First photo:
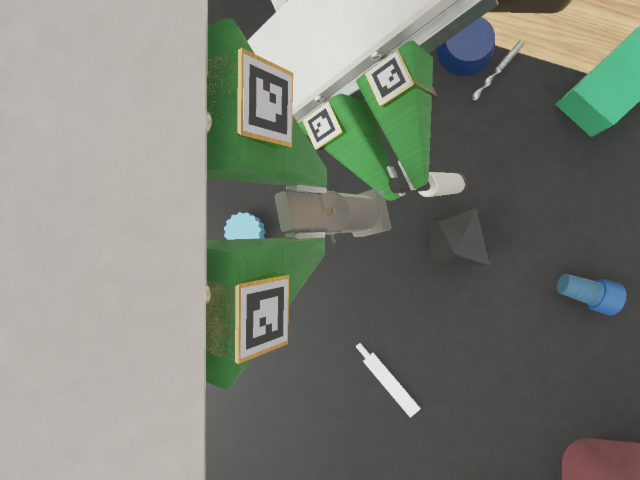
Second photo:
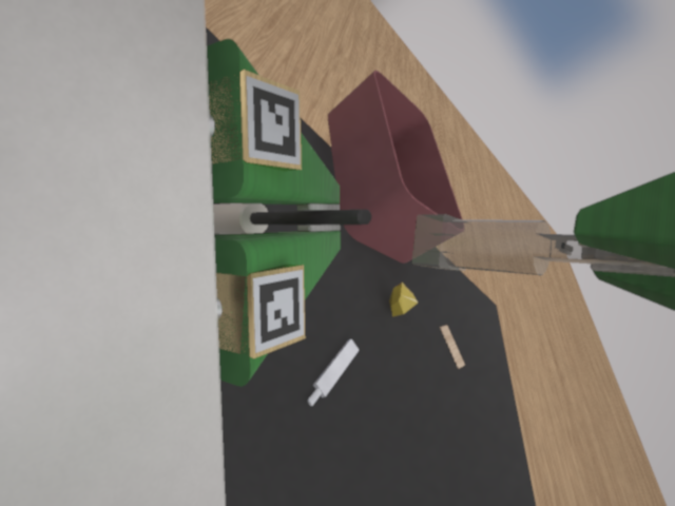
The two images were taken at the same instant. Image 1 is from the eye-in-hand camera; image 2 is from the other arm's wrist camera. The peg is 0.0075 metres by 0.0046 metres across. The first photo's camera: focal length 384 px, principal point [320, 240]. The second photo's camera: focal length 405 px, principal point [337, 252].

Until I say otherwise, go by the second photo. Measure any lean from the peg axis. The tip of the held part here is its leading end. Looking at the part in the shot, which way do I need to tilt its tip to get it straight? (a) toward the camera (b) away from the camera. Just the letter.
a
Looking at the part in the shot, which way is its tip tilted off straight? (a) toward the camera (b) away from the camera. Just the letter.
b
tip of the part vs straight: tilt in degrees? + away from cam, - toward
+6°
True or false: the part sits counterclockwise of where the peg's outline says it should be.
False.
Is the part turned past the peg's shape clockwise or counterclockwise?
clockwise
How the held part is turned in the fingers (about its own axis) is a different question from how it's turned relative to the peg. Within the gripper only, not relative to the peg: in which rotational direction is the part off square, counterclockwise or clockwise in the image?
Counterclockwise
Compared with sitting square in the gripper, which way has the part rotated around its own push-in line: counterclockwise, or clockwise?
It has rotated counterclockwise, by 16 degrees.
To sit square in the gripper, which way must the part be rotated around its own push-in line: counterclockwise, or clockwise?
It must be rotated clockwise, by 16 degrees.
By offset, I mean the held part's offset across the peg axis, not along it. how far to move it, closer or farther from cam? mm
closer, 10 mm
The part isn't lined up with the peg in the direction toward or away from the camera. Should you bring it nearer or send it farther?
Nearer
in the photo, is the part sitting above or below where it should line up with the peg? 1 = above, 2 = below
2
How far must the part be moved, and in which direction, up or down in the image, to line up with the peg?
7 mm up
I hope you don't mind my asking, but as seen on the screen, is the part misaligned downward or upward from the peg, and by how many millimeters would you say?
Downward, 7 mm
